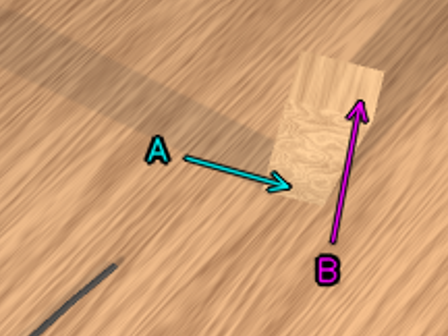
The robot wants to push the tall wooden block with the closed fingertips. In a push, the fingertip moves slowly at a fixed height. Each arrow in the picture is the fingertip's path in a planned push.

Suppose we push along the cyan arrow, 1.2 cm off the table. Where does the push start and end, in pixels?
From [186, 158] to [287, 186]

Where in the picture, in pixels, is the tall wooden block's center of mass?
[313, 139]

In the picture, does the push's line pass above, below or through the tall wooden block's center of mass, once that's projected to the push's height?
Below it

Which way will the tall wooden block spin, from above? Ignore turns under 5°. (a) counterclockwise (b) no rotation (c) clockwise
a
